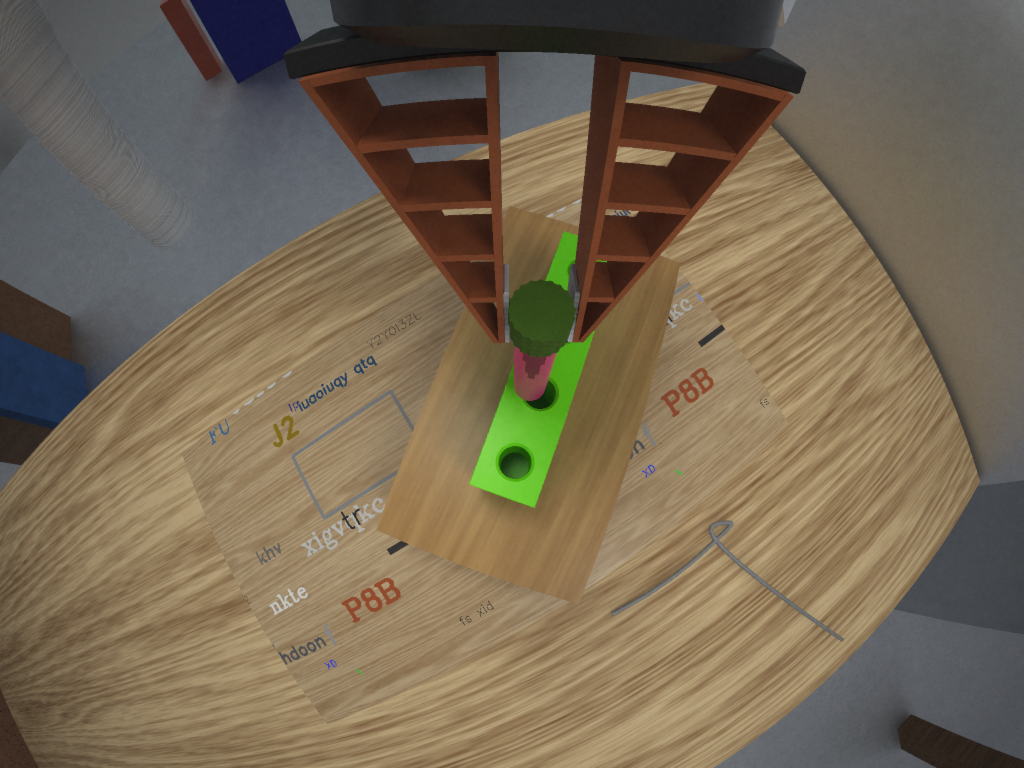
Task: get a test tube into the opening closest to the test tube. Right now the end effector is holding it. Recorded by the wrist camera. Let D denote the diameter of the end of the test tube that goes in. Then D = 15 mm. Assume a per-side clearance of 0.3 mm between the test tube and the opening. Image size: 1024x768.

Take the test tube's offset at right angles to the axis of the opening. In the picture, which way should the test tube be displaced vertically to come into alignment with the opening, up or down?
Down
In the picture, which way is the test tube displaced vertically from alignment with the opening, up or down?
Up
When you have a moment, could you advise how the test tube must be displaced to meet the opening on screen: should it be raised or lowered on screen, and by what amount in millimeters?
Lowered, 2.5 mm
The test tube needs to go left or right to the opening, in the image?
Right
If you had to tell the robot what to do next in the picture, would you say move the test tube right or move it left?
I'd say move it right.
